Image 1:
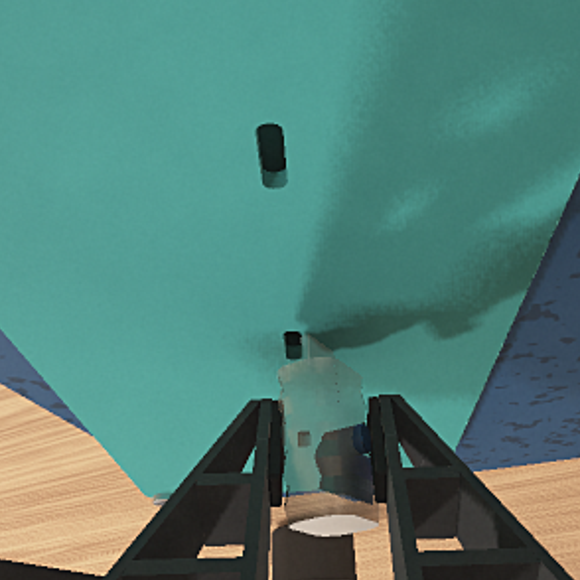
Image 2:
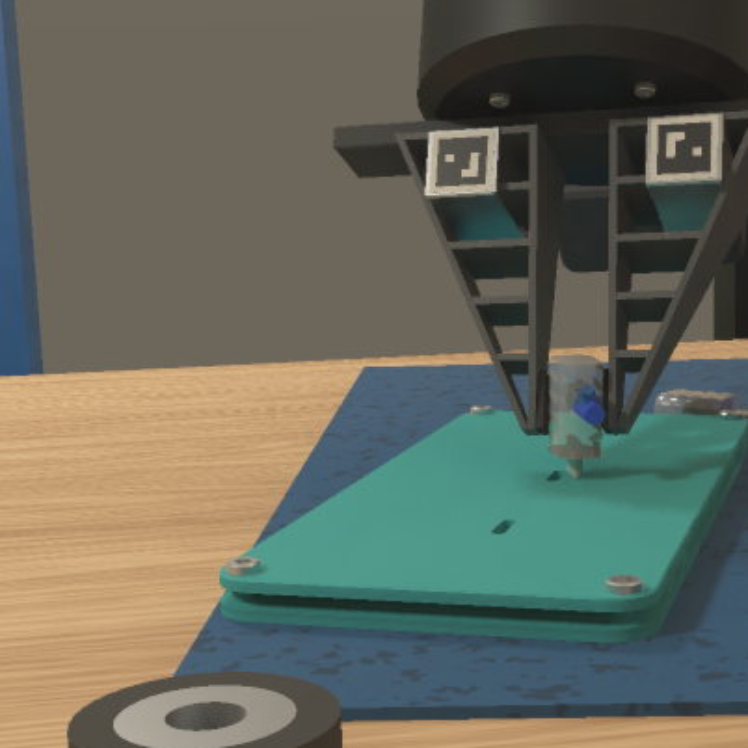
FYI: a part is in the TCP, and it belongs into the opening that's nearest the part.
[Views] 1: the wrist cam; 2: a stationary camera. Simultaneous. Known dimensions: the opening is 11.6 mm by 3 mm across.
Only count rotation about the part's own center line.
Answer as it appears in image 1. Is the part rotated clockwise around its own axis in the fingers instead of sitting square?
no
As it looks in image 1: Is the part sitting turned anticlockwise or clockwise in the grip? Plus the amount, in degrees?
anticlockwise, 26 degrees
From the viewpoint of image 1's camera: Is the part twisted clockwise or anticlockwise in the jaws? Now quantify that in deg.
anticlockwise, 26 degrees
